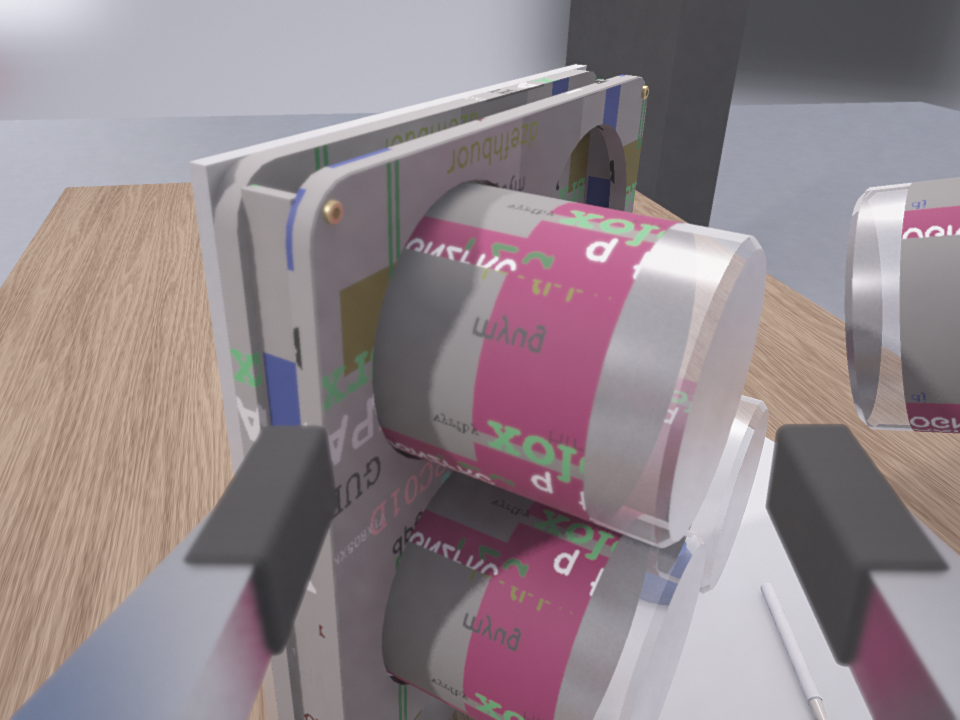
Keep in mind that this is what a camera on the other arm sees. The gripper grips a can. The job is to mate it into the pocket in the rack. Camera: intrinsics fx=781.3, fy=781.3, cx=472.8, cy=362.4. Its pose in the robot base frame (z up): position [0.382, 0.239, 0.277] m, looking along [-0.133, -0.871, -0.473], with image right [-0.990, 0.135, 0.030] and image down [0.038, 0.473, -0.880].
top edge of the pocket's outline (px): (611,126)
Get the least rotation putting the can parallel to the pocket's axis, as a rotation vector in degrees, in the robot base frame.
[-11, -14, 2]
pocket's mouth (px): (585,236)
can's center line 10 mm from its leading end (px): (907,308)
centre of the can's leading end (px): (865,309)
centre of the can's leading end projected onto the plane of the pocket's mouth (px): (587,249)
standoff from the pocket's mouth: 81.2 mm
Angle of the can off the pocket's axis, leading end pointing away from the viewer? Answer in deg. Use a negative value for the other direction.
8
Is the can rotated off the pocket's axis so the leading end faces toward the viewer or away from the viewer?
away
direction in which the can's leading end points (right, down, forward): [-0.82, 0.00, 0.58]
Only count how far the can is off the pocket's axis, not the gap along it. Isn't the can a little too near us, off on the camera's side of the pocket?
No
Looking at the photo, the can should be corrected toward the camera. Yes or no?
Yes
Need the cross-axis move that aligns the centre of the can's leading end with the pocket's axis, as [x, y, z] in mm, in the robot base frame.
[1.8, 2.4, 5.2]
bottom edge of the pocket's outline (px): (561,340)
